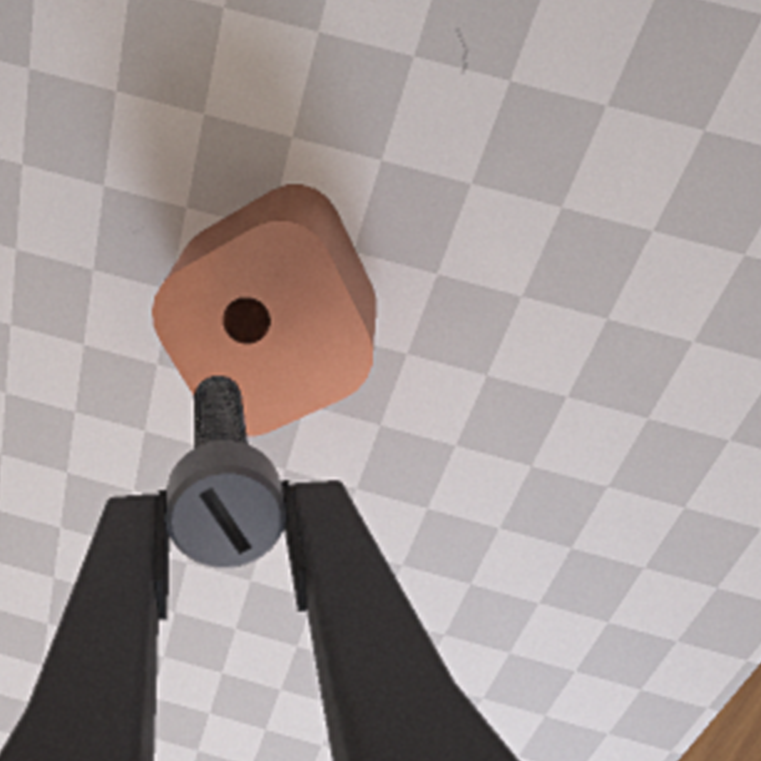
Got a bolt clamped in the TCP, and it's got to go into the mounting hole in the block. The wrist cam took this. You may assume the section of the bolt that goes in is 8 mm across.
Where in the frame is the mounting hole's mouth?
(246, 320)
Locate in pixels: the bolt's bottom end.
(217, 397)
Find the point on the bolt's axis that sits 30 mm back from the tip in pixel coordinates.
(223, 488)
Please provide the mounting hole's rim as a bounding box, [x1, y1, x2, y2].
[222, 296, 270, 344]
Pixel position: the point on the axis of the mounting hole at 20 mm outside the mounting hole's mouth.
(228, 367)
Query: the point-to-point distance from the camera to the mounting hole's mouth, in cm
16.3 cm
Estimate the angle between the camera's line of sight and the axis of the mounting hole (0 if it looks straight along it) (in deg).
22°
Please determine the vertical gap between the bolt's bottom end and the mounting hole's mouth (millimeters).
20 mm
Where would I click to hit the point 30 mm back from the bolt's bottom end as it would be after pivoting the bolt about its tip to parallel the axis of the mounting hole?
(180, 493)
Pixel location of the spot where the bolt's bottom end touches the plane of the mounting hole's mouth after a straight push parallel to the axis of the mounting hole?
(236, 348)
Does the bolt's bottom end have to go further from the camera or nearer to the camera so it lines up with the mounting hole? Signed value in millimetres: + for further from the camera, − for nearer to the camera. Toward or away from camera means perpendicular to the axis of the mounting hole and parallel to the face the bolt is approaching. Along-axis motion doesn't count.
-5
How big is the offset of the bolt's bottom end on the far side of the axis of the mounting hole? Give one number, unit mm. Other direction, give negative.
5
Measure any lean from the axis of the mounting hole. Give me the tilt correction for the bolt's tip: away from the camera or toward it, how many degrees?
Toward the camera, 5°
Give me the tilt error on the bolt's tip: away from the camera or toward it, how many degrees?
Away from the camera, 5°
